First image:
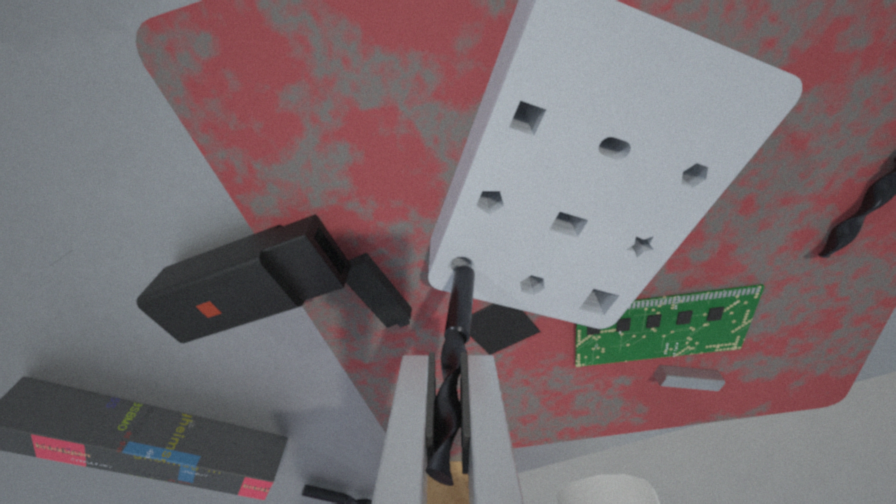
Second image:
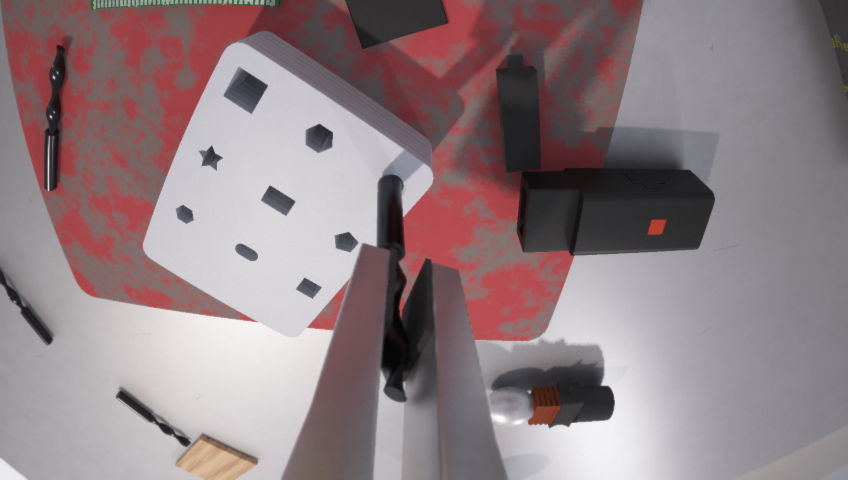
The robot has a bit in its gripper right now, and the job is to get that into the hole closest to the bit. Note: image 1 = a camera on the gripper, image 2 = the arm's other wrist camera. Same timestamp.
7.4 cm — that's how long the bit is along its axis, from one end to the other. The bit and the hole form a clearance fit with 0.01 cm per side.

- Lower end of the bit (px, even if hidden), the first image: (464, 273)
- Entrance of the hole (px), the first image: (461, 266)
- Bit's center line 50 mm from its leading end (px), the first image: (451, 383)
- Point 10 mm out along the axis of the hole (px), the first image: (462, 285)
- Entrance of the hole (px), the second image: (391, 186)
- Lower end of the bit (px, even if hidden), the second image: (389, 183)
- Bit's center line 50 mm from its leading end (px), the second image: (392, 303)
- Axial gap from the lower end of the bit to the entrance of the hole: 1.7 mm
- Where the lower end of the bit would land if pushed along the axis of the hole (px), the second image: (389, 181)
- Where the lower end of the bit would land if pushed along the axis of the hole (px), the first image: (464, 270)
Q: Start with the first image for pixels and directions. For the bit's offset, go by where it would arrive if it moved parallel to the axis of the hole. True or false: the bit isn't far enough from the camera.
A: False
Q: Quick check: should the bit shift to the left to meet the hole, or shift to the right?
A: It should shift to the left.
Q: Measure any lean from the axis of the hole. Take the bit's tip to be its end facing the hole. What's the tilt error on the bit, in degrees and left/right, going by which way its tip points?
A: 6° right
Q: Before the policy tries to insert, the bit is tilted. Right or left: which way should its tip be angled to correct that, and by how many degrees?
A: Left, 6 degrees
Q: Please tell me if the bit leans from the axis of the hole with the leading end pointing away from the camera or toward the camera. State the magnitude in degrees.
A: Away, 5 degrees
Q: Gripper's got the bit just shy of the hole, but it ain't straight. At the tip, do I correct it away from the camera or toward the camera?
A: Toward
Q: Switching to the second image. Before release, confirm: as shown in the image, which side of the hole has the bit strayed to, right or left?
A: Left
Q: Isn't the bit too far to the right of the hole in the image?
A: No
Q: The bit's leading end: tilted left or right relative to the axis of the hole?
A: Left
